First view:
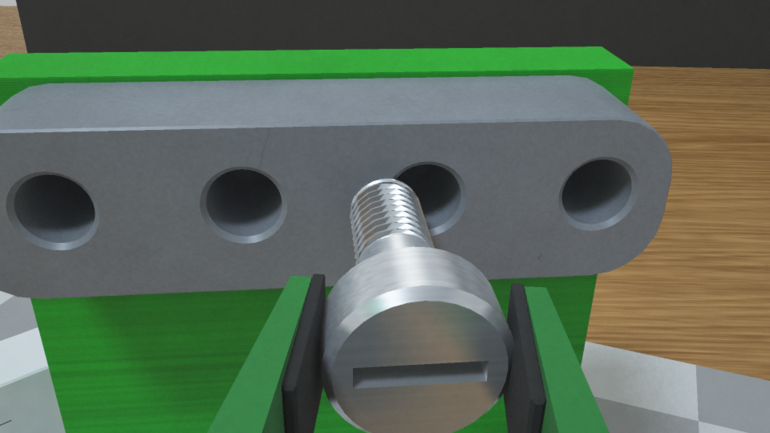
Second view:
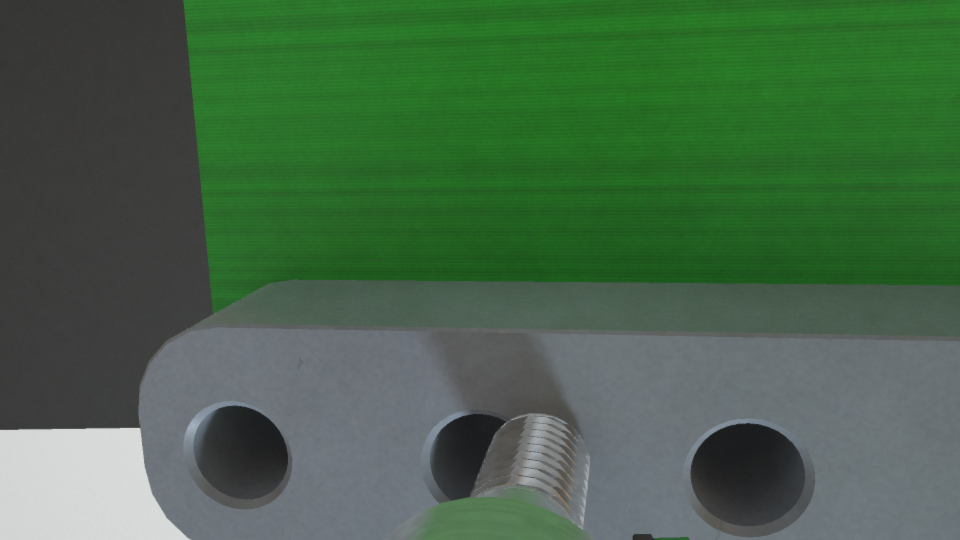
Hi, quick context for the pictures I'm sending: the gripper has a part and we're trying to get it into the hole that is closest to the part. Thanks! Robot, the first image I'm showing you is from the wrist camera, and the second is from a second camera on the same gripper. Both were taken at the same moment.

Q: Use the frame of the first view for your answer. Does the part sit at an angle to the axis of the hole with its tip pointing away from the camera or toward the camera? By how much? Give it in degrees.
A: 0°
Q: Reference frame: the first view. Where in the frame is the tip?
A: [384, 209]
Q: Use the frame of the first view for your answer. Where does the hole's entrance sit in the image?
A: [425, 200]
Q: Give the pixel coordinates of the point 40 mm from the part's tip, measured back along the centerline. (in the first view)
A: [418, 362]
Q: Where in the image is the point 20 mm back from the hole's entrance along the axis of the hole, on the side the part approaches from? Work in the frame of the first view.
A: [446, 262]
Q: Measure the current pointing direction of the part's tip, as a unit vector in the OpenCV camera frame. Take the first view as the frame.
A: [-0.10, -0.46, 0.88]
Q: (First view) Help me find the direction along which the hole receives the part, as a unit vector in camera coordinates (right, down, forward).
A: [-0.10, -0.46, 0.88]
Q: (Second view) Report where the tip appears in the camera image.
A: [538, 459]
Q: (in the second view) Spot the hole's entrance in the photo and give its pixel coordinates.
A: [480, 466]
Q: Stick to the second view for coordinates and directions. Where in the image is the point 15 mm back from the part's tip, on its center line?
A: [523, 523]
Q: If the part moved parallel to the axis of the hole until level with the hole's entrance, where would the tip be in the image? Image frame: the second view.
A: [538, 458]
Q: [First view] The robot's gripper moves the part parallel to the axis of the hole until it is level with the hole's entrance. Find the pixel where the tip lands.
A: [384, 208]
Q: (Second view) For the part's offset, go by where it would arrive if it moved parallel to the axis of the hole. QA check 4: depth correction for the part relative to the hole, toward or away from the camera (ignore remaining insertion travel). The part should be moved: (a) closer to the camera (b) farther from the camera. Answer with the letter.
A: b
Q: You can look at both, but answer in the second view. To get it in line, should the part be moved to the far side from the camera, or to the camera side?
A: To the far side from the camera, 3.3 mm.
